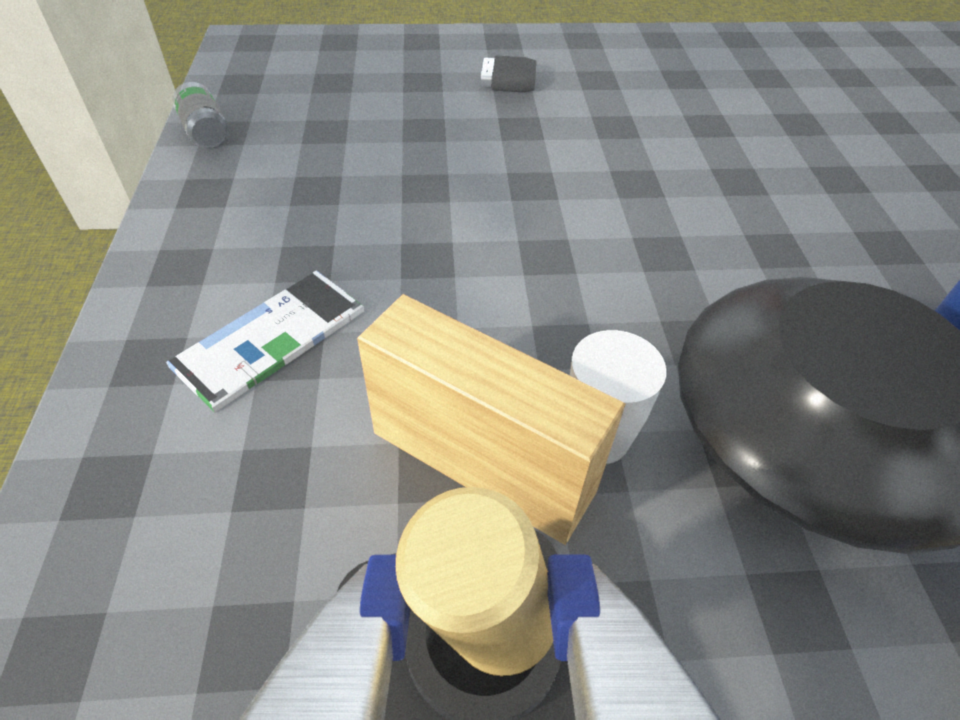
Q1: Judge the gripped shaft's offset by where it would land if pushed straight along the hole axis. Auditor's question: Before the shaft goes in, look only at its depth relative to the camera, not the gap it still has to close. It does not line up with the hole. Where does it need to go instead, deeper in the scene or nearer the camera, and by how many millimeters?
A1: Deeper in the scene, 1 mm
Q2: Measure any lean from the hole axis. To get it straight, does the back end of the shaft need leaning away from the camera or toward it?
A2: Away from the camera
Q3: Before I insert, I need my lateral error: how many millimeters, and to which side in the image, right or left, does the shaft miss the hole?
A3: 4 mm, right
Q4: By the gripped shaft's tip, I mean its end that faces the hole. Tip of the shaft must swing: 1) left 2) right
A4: 1
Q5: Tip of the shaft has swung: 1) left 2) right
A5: 2
